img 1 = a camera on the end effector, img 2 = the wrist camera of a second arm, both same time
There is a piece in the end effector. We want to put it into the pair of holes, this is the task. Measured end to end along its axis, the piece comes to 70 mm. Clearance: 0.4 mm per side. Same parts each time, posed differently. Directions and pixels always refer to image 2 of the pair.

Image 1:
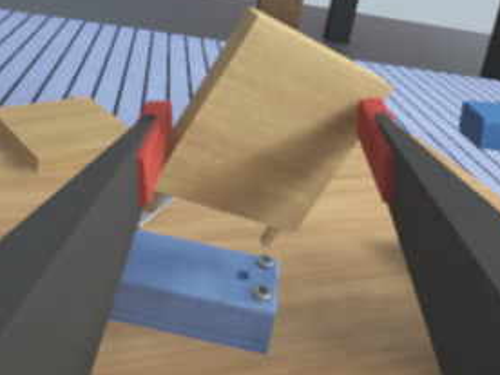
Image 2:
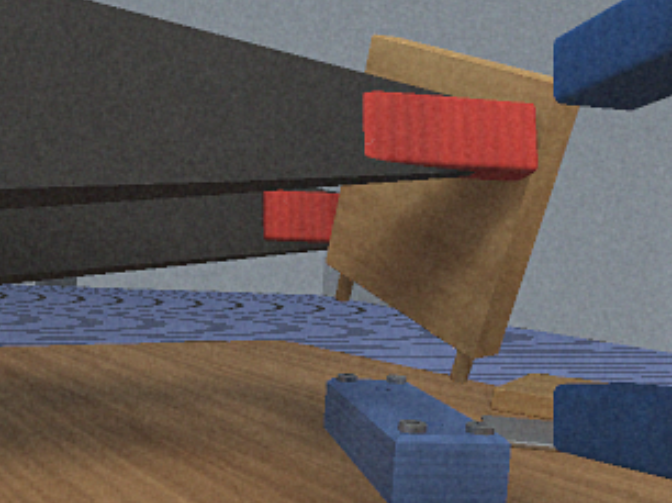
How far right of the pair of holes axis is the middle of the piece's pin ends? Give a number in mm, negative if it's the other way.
-4

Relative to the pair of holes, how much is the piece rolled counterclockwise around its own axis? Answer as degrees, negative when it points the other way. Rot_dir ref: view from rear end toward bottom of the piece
+27

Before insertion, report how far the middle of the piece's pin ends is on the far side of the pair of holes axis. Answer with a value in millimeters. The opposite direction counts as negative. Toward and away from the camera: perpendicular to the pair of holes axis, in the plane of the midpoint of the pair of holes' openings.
-11
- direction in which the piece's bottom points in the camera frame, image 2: [-0.16, 0.89, 0.43]

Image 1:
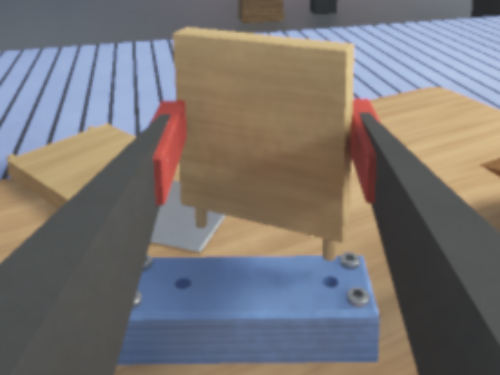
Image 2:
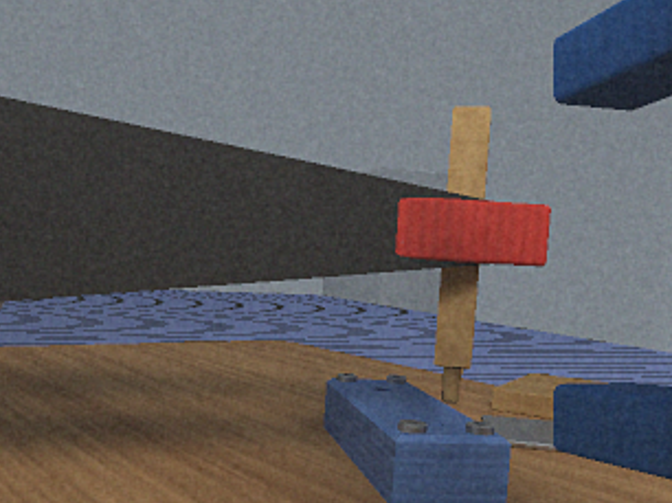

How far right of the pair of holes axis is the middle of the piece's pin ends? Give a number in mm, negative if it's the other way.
+13

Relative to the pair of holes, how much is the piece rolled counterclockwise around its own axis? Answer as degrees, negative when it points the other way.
-23
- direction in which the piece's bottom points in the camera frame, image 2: [-0.05, 0.99, 0.09]

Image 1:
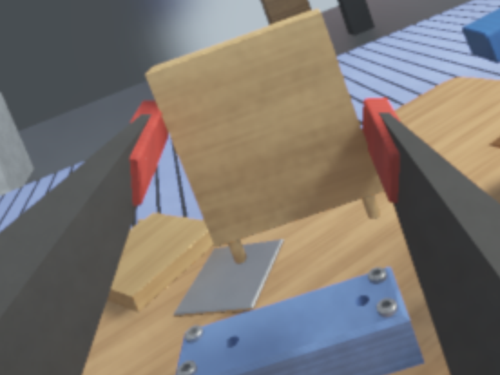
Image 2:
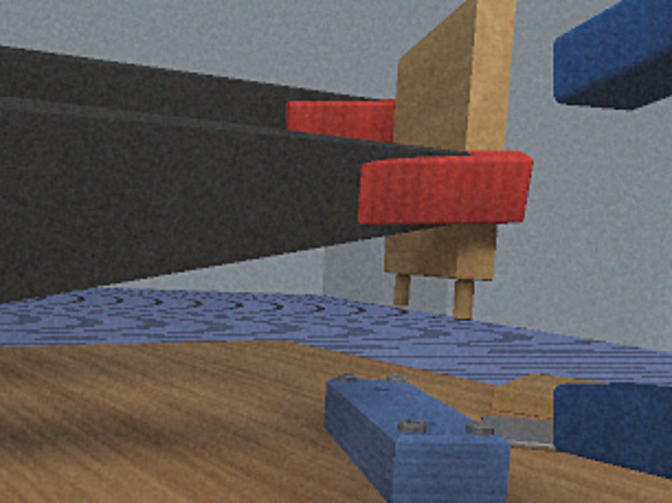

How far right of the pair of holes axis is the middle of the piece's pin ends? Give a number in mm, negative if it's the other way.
+4

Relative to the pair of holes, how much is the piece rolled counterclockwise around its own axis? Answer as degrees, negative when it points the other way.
0

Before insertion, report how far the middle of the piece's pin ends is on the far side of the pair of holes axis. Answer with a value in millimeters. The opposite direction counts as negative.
-13
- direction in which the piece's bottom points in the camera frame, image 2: [-0.06, 0.99, 0.09]

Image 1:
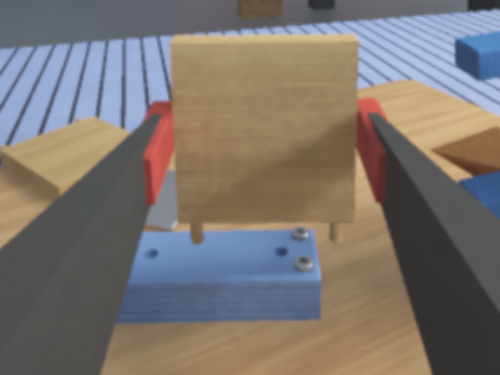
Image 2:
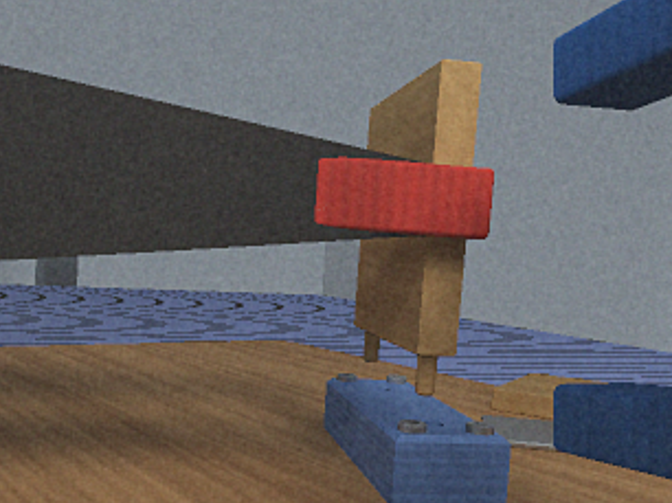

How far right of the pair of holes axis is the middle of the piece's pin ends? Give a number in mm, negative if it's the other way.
-3

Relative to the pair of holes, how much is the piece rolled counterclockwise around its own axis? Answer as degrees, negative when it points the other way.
0

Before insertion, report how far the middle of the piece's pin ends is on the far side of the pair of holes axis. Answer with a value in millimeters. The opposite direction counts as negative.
-20
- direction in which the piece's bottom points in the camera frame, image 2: [-0.06, 0.99, 0.10]

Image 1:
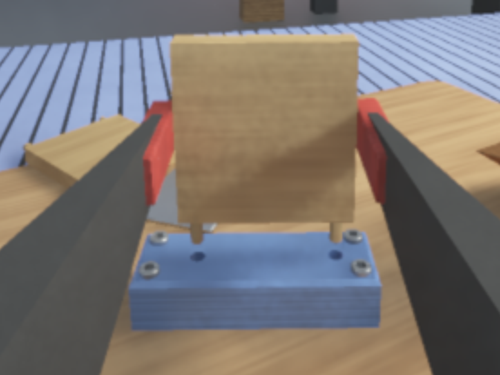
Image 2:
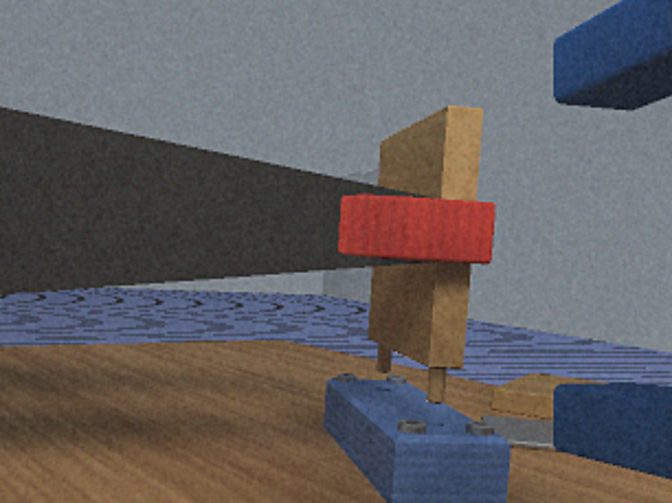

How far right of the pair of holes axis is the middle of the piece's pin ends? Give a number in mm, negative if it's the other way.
0

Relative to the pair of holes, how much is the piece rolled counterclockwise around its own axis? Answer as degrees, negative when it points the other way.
0

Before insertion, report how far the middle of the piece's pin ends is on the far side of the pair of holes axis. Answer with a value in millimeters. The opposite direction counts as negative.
0
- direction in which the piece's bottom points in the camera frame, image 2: [-0.05, 0.99, 0.09]

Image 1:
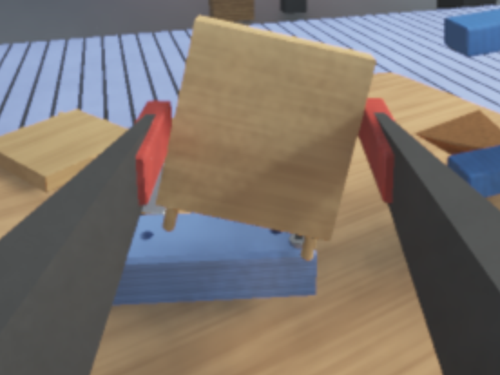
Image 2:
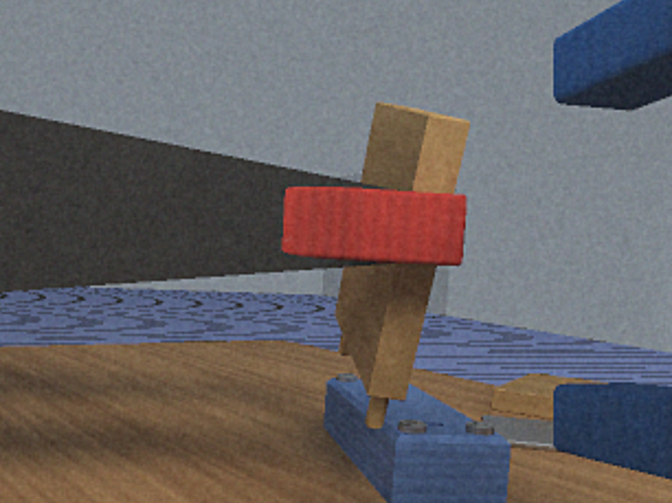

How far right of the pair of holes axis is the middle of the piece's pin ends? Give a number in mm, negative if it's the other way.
-13

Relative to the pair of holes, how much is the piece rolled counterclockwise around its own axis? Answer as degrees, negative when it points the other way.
-3

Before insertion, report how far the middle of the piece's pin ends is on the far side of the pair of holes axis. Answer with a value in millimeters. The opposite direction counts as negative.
-13
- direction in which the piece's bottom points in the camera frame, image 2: [-0.16, 0.94, 0.31]
